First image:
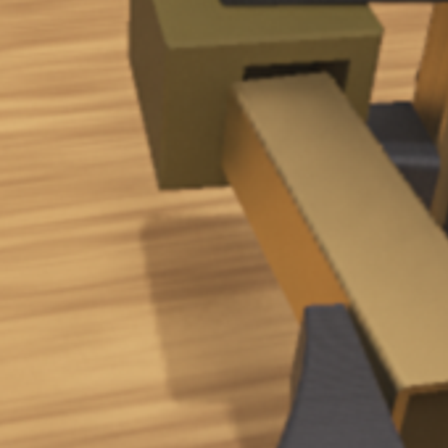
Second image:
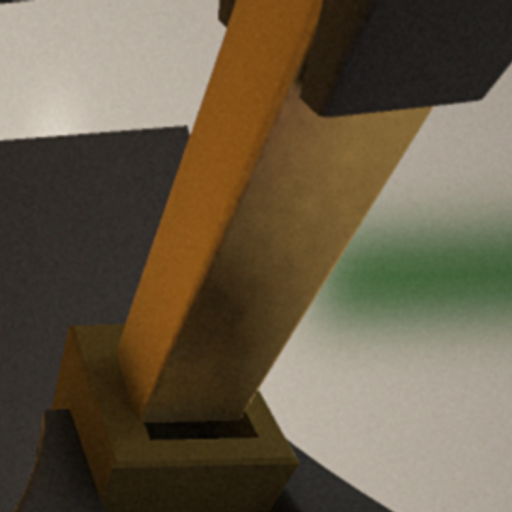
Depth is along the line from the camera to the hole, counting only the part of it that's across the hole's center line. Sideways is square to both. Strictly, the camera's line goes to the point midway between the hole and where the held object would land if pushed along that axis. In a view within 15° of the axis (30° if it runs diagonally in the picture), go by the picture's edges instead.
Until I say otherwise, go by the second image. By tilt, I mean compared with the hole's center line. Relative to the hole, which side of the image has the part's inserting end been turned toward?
Left

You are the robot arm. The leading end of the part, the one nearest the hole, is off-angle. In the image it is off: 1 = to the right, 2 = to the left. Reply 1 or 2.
2

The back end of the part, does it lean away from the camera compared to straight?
No

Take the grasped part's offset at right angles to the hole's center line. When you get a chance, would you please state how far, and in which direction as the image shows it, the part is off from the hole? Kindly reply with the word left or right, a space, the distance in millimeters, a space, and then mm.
left 3.3 mm

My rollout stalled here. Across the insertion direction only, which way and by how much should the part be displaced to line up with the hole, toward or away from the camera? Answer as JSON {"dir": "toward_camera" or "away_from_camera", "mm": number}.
{"dir": "toward_camera", "mm": 2.0}
